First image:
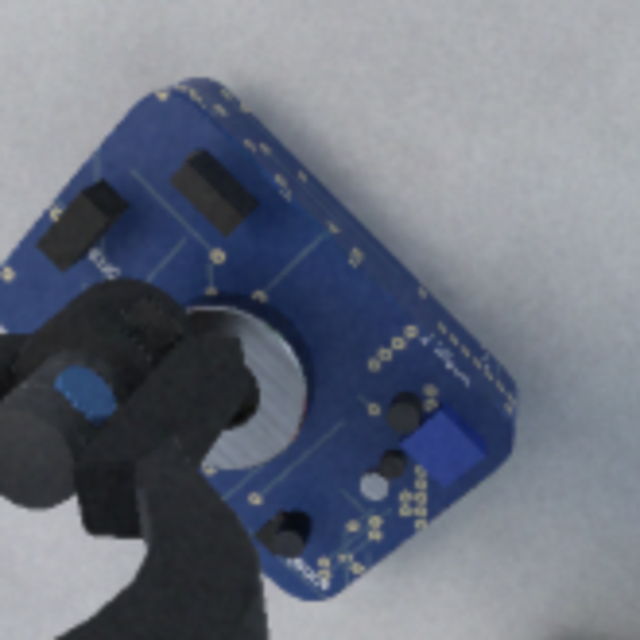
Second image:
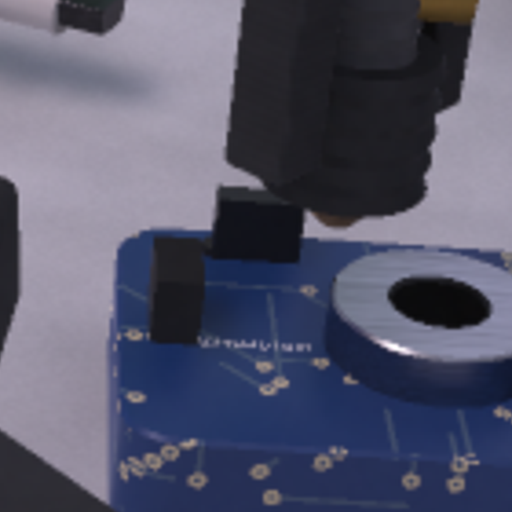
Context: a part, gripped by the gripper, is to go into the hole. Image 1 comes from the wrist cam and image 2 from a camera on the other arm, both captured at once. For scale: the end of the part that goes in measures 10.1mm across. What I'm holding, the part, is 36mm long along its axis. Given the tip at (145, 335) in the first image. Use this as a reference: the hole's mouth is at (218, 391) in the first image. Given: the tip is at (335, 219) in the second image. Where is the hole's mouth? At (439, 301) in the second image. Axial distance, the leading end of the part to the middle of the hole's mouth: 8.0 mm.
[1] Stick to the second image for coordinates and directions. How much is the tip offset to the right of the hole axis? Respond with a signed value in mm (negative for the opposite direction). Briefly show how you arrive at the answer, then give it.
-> Tip at (335, 219), hole at (439, 301)
Gap along the axis ≈ 8.0 mm
Pushed straight in, it lands at (325, 281)
Its miss has a component of 115.7 px to the left
Scale that way ≈ 8.83 px/mm
Offset = 115.7 / 8.83 = 13.1 mm
Final answer: -13.1
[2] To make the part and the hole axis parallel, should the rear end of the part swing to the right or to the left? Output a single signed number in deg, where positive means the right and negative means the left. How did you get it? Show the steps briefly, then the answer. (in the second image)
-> Tip at (335, 219)
20 mm back along its center line: (359, 56)
If it were straight, that would be at (359, 56)
The difference has a component of 0.2 px to the left
At about 9.31 px/mm, that's 0.2 / 9.31 = 0.0 mm
Its rear end leans asin(0.0 / 20) = 0° that way
Final answer: 0
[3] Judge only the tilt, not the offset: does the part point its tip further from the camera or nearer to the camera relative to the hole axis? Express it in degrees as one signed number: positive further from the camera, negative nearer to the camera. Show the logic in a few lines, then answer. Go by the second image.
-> Tip at (335, 219)
20 mm back along its center line: (359, 56)
If it were straight, that would be at (359, 56)
The difference has a component of 0.0 px further from the camera
At about 3.68 px/mm, that's 0.0 / 3.68 = 0.0 mm
Its rear end leans asin(0.0 / 20) = 0° that way
Final answer: 0
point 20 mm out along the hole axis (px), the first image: (172, 457)
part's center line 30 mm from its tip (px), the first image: (49, 435)
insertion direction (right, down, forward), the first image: [0.09, -0.42, 0.90]
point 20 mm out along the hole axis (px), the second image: (468, 143)
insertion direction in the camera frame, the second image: [-0.08, 0.85, 0.51]
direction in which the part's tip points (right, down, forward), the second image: [-0.08, 0.85, 0.51]
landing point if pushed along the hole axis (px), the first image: (165, 314)
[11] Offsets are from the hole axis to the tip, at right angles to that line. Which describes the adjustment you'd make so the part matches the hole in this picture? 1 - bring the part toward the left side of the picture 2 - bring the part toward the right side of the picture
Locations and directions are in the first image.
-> 2
